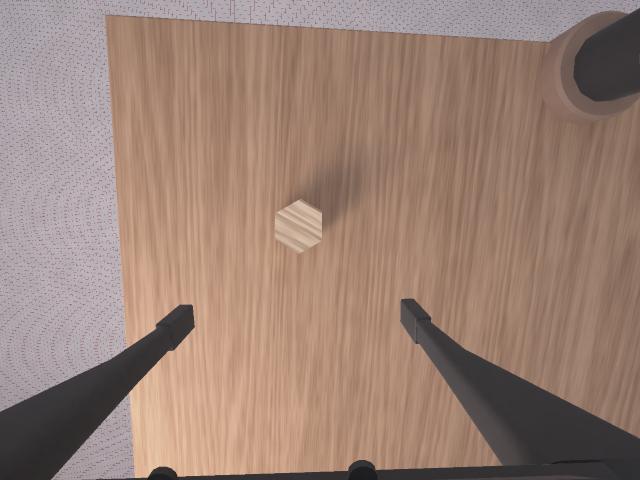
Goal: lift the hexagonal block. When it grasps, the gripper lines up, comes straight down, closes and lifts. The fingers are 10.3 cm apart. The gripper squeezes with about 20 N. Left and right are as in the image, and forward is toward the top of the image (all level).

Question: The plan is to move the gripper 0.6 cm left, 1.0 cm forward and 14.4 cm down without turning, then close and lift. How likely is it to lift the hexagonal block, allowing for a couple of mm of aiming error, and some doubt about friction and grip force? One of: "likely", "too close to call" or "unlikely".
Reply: unlikely

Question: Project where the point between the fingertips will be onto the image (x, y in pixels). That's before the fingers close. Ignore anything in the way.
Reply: (300, 243)
